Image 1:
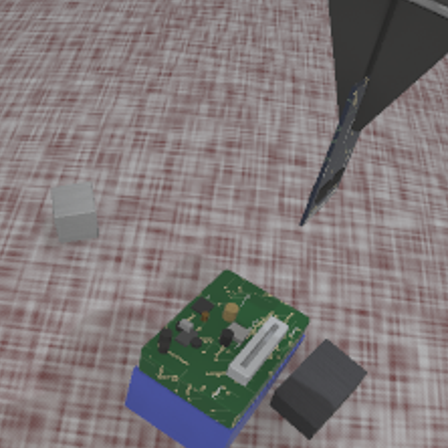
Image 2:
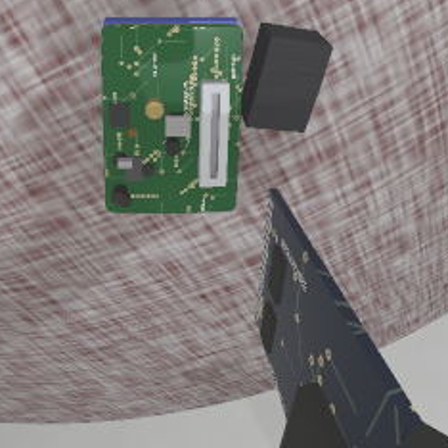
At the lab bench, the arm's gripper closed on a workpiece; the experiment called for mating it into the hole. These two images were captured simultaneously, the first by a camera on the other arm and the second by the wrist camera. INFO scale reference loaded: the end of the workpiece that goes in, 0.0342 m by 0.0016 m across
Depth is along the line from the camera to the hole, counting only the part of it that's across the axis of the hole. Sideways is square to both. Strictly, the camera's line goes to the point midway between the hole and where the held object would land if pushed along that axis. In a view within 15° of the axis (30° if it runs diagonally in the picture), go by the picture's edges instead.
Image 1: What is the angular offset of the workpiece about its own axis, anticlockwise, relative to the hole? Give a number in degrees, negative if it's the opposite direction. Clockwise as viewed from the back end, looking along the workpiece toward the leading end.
0

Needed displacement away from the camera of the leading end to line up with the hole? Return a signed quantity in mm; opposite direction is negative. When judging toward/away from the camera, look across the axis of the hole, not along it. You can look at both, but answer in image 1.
0
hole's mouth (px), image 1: (260, 344)
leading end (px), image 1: (318, 208)
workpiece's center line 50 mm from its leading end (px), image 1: (362, 96)
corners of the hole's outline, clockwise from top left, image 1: (274, 322), (280, 326), (245, 368), (239, 364)
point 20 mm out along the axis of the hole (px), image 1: (272, 316)
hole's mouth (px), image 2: (214, 137)
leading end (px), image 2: (265, 257)
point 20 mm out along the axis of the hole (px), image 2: (222, 155)
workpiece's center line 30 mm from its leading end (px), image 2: (305, 354)
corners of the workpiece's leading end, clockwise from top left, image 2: (268, 188), (276, 187), (261, 313), (254, 314)
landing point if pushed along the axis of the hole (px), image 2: (215, 137)
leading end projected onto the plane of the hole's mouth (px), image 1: (261, 344)

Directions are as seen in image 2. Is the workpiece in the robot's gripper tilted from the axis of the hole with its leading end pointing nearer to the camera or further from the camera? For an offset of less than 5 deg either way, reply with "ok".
ok
